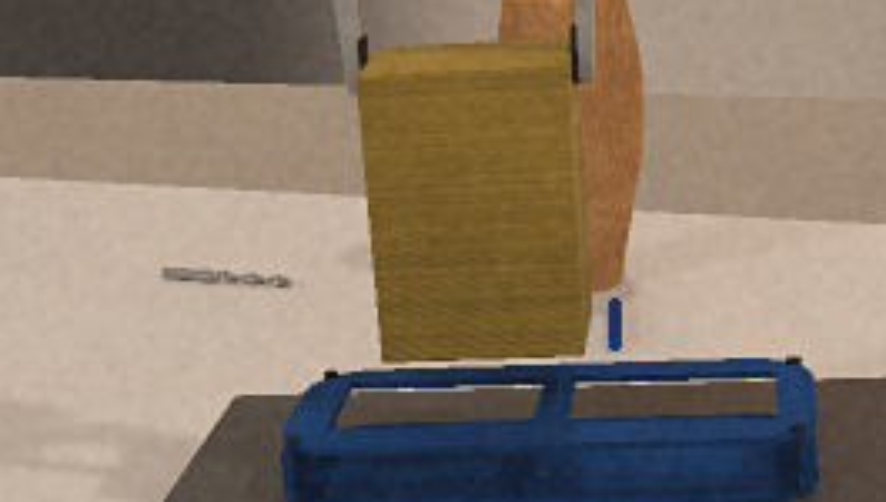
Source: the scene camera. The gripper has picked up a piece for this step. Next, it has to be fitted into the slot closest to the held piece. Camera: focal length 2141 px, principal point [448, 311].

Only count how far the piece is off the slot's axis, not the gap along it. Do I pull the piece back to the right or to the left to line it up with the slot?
left
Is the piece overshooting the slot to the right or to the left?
right
